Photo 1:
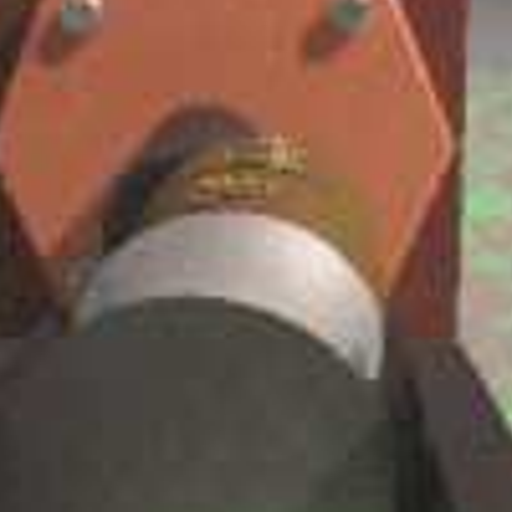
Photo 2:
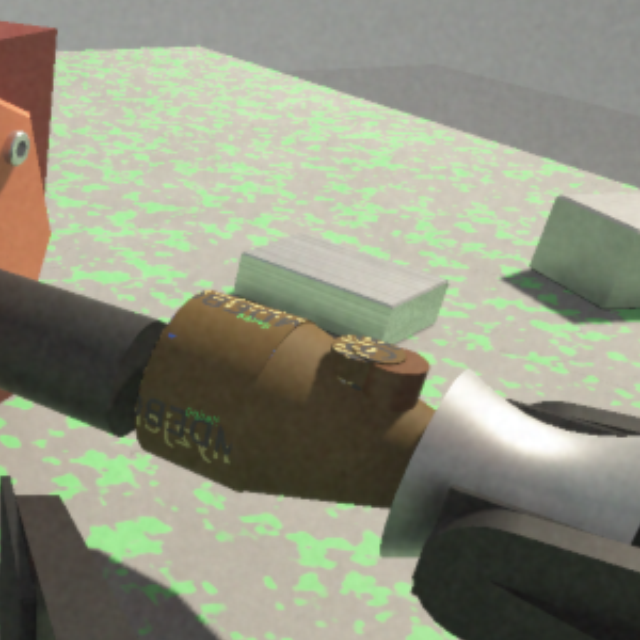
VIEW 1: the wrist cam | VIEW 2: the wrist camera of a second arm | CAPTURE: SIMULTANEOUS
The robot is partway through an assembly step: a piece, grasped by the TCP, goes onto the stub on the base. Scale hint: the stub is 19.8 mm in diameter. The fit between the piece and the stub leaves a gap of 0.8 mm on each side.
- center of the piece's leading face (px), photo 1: [259, 255]
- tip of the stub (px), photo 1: [182, 235]
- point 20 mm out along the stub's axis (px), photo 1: [166, 283]
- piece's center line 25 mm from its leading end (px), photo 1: [241, 320]
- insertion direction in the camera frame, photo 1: [-0.02, -0.27, 0.96]
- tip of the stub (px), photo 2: [140, 379]
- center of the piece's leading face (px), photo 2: [181, 373]
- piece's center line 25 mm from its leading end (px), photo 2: [327, 428]
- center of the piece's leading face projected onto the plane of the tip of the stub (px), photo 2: [167, 368]
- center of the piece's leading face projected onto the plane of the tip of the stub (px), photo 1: [260, 249]
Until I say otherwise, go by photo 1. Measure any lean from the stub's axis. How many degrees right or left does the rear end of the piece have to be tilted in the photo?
3° right.
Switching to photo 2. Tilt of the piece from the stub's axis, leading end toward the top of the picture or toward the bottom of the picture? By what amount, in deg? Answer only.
up, 1 deg
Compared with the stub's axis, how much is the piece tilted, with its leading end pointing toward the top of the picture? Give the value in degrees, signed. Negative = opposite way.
+1
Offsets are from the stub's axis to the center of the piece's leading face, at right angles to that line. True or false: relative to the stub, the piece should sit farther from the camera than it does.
False
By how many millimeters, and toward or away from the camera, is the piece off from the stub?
9.1 mm away from the camera.
